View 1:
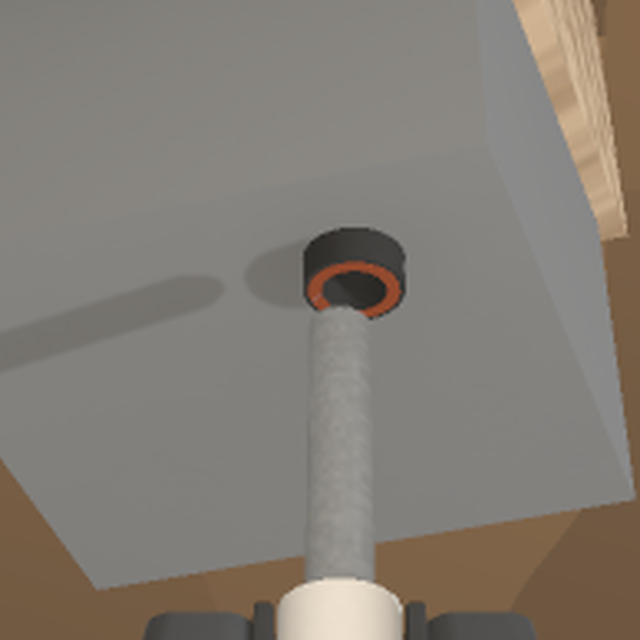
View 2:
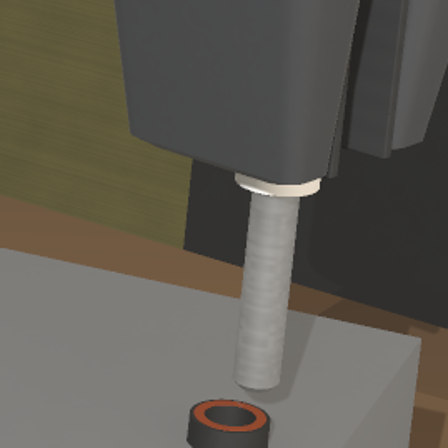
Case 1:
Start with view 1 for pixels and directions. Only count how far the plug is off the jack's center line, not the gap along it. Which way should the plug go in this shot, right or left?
It should go right.
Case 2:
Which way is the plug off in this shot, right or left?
It's off to the left.
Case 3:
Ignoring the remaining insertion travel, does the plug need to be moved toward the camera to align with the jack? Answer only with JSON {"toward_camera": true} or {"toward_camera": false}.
{"toward_camera": false}
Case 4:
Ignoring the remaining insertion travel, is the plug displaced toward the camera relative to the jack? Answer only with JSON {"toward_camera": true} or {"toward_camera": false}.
{"toward_camera": true}
